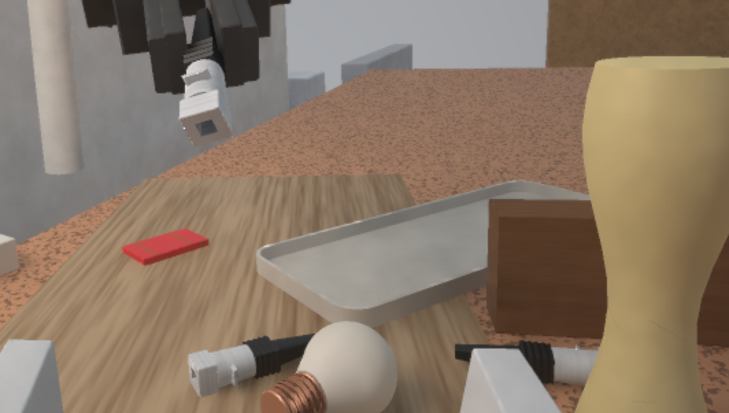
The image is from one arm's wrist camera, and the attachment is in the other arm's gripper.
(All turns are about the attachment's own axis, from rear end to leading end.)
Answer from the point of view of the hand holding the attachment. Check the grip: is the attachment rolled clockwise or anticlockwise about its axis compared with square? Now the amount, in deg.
17° clockwise
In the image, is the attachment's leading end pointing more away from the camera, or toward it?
Toward
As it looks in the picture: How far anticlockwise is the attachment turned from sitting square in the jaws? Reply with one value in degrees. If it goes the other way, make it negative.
17
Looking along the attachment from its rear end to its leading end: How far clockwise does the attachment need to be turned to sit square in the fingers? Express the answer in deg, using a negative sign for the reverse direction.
-17
